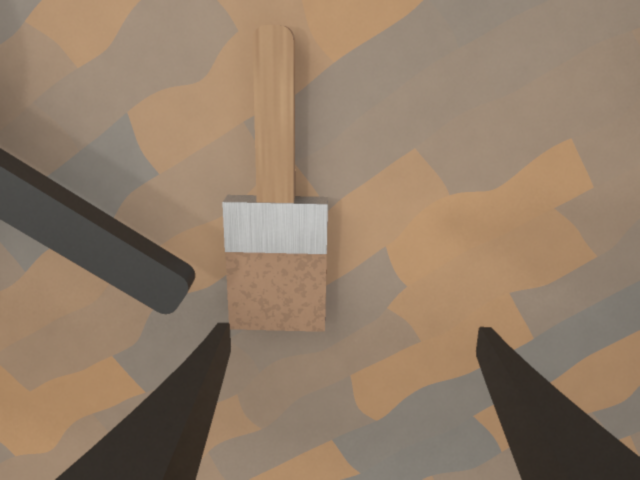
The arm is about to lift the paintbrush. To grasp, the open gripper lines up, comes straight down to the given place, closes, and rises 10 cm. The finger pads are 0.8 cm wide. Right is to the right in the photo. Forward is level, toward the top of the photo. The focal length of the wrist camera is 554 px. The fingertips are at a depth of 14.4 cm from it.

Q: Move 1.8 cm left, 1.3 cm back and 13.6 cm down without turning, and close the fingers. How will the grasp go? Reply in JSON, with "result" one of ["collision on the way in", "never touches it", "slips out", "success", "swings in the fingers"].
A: {"result": "collision on the way in"}

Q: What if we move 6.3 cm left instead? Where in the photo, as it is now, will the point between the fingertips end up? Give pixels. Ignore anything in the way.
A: (113, 334)

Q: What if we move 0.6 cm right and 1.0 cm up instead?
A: (377, 359)
